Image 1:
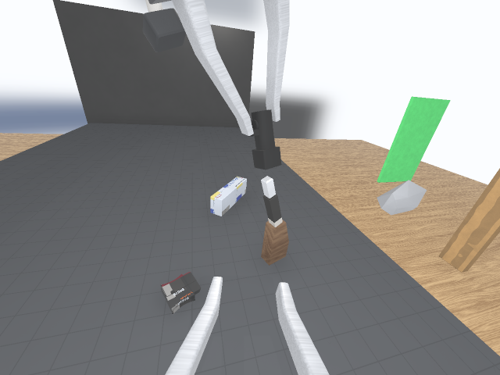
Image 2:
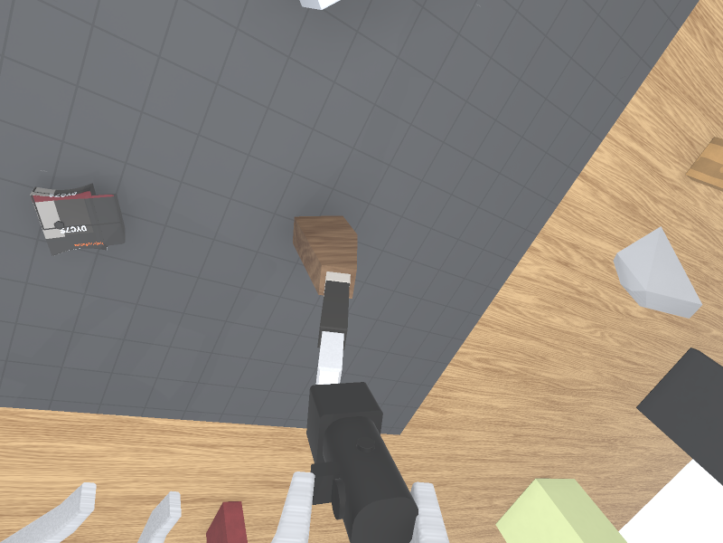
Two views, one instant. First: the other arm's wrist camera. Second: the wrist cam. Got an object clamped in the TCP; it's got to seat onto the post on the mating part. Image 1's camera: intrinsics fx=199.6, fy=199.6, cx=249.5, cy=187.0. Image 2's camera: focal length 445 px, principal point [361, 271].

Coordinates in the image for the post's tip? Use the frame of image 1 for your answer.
[266, 178]
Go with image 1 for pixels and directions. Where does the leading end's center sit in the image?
[267, 166]
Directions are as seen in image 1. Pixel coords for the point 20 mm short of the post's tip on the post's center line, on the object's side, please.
[263, 162]
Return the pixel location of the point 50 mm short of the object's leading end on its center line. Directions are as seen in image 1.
[261, 112]
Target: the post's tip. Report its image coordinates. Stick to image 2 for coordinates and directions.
[328, 378]
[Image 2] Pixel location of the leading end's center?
[336, 408]
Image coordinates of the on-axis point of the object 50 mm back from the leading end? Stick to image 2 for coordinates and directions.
[383, 524]
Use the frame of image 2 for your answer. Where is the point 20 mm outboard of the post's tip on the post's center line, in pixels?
[324, 421]
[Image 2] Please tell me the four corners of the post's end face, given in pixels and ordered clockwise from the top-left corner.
[320, 370], [338, 372], [336, 386], [318, 384]
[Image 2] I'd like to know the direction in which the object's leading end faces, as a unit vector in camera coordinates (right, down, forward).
[-0.28, -0.28, 0.92]
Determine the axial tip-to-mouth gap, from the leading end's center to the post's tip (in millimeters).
13.6 mm
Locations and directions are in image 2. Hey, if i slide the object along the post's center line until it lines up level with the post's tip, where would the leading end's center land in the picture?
[338, 380]
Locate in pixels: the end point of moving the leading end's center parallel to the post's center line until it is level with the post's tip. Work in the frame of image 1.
[269, 177]
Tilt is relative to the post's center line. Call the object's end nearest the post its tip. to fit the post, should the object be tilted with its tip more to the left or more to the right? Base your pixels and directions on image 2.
right
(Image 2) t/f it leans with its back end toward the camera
true
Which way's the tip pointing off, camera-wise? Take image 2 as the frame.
Away from the camera.
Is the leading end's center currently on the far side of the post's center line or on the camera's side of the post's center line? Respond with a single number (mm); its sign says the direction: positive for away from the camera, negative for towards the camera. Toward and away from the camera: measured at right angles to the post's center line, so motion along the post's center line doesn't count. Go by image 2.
0.8
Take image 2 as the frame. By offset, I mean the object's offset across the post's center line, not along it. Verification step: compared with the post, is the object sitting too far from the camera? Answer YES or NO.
YES
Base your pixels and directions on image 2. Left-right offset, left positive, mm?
-3.6 mm
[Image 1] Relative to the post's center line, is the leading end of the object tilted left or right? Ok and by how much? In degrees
Left, 4°
